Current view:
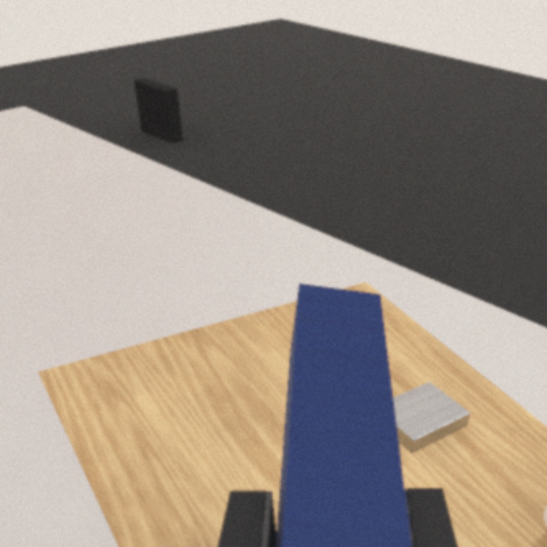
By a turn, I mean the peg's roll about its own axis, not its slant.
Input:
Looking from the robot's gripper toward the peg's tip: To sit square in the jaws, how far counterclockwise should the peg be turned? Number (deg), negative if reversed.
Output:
9.5
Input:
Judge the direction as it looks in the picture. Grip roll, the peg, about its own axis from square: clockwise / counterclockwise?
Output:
clockwise
